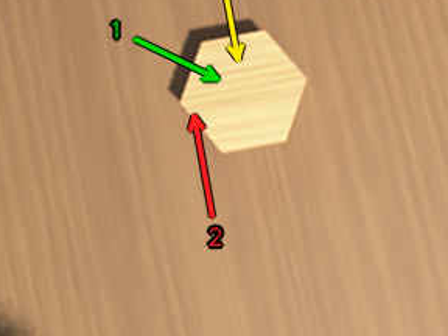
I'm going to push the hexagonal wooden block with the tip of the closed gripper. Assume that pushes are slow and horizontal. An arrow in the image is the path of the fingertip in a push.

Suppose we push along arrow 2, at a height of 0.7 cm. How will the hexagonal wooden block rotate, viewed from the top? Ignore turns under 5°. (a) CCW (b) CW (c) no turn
b
